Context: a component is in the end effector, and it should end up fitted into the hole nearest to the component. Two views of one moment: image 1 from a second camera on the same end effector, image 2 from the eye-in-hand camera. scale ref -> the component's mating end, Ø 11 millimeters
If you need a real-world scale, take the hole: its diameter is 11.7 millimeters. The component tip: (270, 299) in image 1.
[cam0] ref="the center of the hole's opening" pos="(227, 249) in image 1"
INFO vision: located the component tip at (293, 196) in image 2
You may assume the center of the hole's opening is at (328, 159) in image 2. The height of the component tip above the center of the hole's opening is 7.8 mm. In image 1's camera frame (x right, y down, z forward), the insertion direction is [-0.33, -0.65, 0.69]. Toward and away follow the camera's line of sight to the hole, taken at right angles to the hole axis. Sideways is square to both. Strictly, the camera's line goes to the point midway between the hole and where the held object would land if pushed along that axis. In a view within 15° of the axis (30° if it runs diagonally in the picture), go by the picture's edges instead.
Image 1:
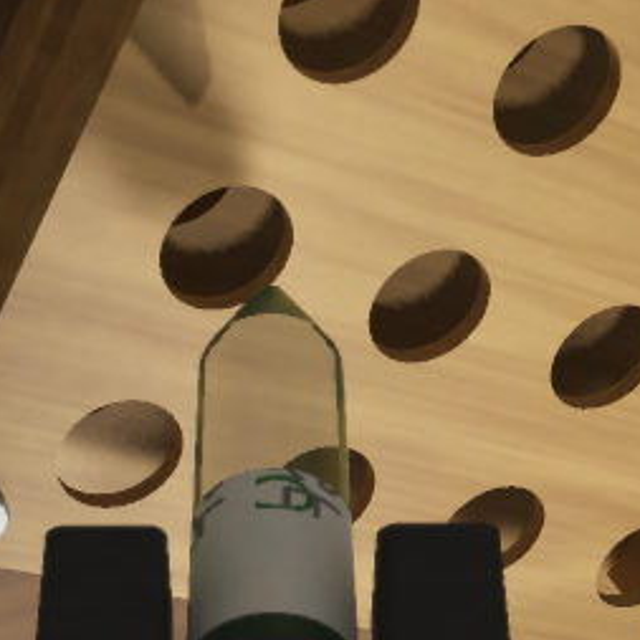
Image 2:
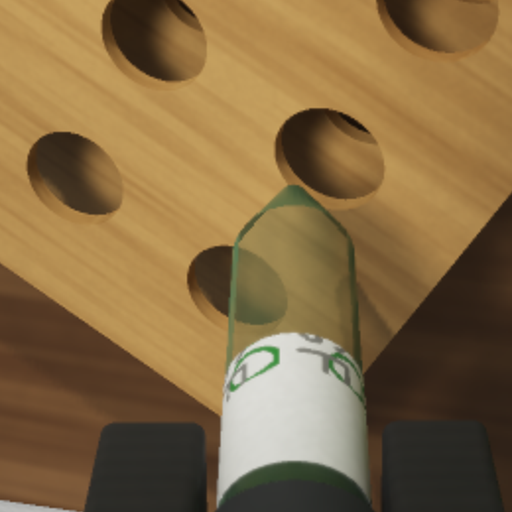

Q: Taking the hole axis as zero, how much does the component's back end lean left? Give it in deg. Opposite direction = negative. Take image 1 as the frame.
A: +18
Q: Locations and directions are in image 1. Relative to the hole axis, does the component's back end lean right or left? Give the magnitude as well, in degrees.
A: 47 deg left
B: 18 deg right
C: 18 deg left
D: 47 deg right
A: C
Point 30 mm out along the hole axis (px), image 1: (366, 467)
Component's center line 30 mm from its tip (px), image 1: (271, 551)
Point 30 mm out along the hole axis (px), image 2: (212, 337)
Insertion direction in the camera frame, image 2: [0.33, -0.43, 0.84]
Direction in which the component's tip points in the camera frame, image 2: [-0.01, -0.46, 0.89]
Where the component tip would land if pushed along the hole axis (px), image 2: (320, 156)
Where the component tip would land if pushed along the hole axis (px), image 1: (237, 248)
